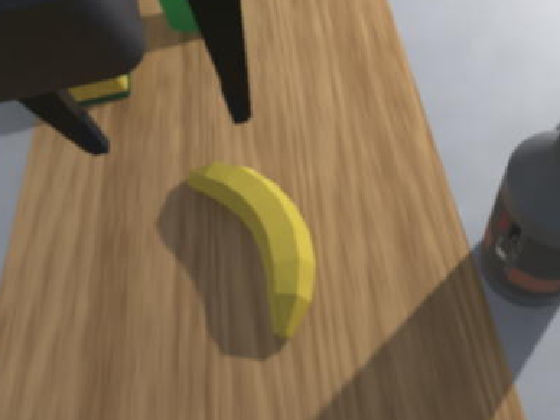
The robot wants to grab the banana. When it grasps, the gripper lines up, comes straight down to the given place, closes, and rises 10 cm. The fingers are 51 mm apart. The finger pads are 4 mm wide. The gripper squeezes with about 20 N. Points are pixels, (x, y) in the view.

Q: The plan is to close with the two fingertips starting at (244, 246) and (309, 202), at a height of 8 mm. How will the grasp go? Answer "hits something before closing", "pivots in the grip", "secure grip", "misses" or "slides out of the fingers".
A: secure grip
